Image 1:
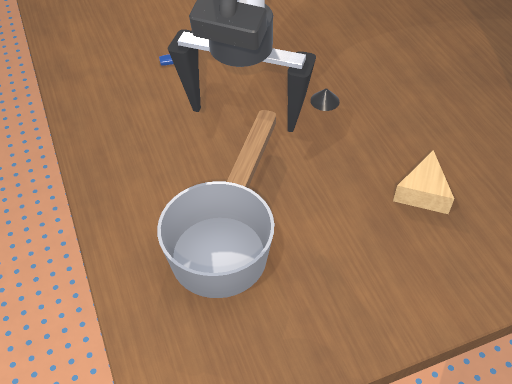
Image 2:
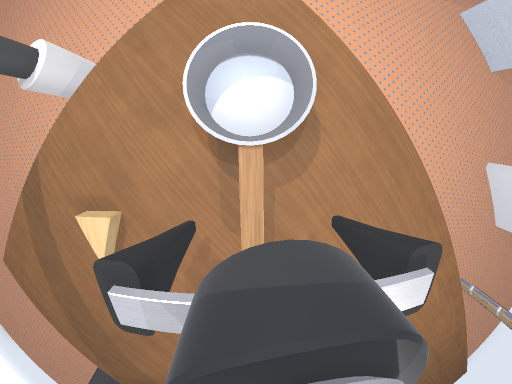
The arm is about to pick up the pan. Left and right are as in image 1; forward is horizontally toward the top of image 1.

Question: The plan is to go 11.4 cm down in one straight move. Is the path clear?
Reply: No
